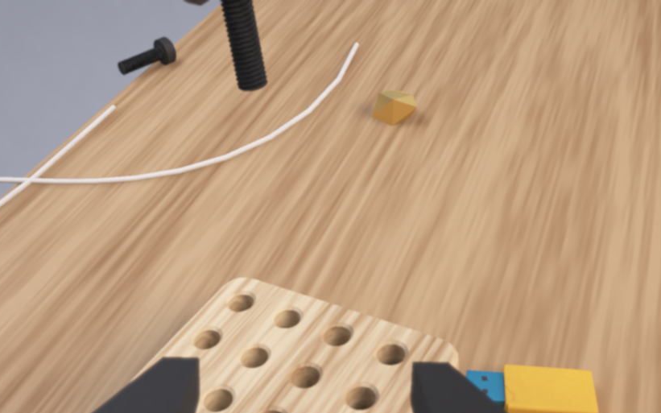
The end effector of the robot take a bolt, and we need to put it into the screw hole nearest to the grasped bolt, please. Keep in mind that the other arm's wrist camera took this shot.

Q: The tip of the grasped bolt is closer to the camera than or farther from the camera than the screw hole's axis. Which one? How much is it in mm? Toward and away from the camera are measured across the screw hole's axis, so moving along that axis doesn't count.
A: Closer, 1 mm

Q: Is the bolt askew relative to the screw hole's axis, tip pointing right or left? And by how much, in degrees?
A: 0 degrees

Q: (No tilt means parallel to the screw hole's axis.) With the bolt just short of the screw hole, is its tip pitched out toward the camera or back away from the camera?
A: Out toward the camera

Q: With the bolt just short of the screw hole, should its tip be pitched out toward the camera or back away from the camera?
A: Back away from the camera
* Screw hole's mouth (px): [286, 316]
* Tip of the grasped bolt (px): [252, 85]
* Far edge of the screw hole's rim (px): [285, 308]
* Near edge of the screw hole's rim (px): [288, 326]
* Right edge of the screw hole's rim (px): [300, 314]
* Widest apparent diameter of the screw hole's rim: 27 px
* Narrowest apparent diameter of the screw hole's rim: 18 px
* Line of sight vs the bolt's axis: 67 degrees
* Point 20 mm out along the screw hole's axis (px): [277, 269]
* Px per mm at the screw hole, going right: 3.1
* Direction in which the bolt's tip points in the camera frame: [0.14, 0.81, 0.57]
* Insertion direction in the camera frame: [0.13, 0.79, 0.61]
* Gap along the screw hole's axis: 81 mm
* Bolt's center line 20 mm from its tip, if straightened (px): [238, 9]
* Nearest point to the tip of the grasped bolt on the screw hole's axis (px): [241, 86]
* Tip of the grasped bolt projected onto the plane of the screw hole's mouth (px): [296, 316]
